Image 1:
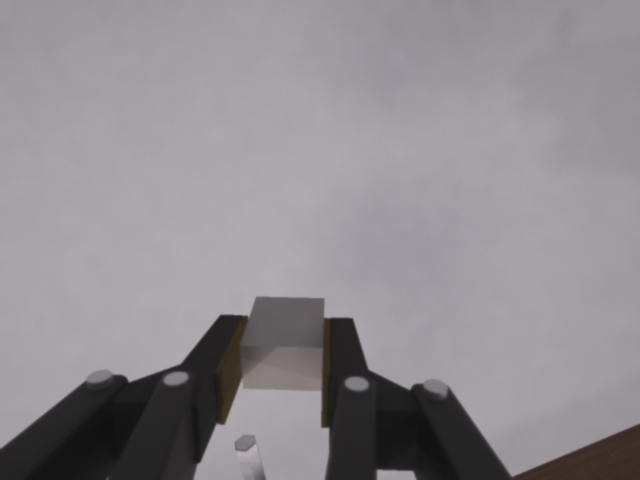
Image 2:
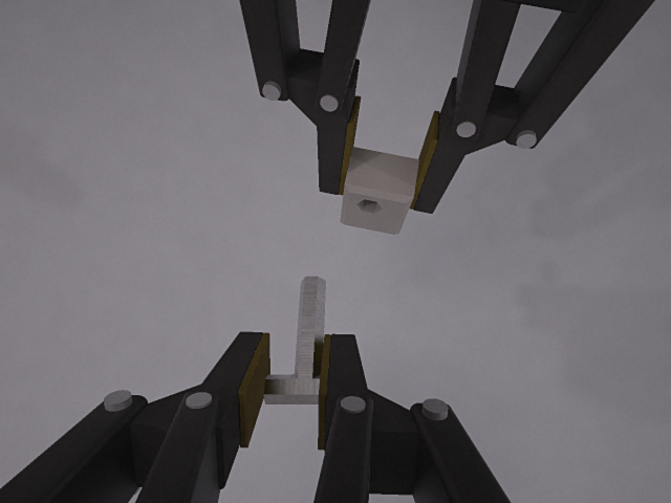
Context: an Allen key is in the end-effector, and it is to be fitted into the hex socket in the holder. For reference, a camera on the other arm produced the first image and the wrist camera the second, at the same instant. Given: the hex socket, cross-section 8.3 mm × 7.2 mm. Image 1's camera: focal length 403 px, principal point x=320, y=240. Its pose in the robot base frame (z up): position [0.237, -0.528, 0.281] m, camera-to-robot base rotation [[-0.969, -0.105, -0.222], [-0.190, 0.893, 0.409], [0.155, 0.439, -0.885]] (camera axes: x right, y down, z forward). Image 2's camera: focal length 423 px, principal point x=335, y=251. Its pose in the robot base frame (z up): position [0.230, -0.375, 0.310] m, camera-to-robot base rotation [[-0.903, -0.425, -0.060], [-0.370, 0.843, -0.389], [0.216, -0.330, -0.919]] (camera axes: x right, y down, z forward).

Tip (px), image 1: x=244, y=441
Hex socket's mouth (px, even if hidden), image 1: x=279, y=375
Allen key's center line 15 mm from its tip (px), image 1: x=254, y=476
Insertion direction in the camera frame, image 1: [0.01, -0.92, -0.39]
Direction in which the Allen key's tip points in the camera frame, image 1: [-0.15, -0.93, -0.32]
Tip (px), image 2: x=313, y=280
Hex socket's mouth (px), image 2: x=369, y=206
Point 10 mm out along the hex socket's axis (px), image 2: x=364, y=233
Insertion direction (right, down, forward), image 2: [0.20, -0.88, 0.42]
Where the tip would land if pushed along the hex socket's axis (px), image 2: x=332, y=200
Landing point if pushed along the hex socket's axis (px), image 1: x=239, y=372
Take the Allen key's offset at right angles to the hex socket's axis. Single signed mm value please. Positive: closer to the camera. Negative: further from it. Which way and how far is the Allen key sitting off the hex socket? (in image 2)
-1.1
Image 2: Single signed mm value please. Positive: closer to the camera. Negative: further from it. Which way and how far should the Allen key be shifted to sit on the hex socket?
1.1
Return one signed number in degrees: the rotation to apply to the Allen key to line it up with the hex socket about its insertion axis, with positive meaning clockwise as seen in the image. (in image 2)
12
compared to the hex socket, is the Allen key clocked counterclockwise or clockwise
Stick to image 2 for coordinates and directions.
counterclockwise
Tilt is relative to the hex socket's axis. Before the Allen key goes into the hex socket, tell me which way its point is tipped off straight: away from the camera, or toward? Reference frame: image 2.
Away
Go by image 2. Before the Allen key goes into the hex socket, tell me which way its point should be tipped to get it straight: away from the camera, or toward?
Toward
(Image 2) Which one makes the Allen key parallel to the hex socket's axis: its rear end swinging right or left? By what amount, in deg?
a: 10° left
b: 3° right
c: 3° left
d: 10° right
a
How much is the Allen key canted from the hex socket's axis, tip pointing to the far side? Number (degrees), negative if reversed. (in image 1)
6
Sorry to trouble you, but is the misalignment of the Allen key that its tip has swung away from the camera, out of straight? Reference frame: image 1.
Yes
